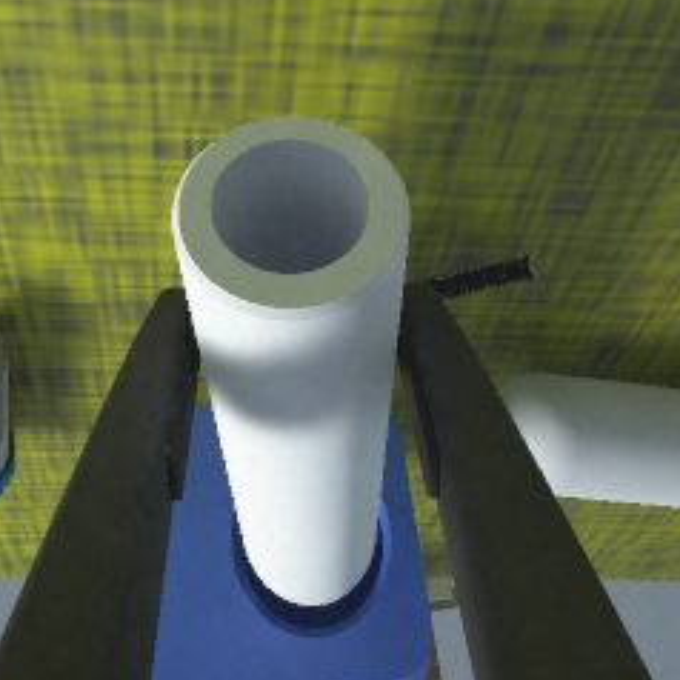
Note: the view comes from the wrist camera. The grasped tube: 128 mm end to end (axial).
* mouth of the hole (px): (310, 531)
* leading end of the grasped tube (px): (308, 518)
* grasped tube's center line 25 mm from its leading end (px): (306, 480)
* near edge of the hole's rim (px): (327, 624)
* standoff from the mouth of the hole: 5.7 mm
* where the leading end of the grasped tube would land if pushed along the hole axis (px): (309, 527)

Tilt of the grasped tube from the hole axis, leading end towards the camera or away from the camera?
away

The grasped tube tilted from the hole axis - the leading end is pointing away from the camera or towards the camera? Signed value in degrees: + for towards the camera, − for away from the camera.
-2.2

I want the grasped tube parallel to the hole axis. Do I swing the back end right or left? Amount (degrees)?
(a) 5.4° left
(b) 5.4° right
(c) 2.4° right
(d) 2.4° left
d

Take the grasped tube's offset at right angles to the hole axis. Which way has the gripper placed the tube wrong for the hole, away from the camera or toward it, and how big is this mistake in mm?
Away from the camera, 1.0 mm.

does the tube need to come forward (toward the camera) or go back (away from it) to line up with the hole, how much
forward, 1.0 mm
